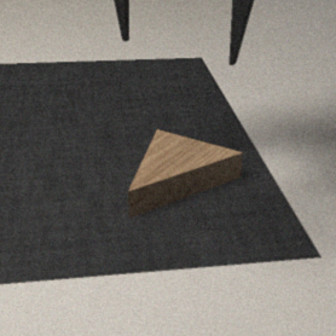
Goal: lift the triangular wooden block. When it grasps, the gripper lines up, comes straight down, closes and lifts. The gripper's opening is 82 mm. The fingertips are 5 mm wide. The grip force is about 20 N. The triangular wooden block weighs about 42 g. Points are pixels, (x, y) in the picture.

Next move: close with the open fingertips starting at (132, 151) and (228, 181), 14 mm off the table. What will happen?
It's held firmly, and lifts cleanly.
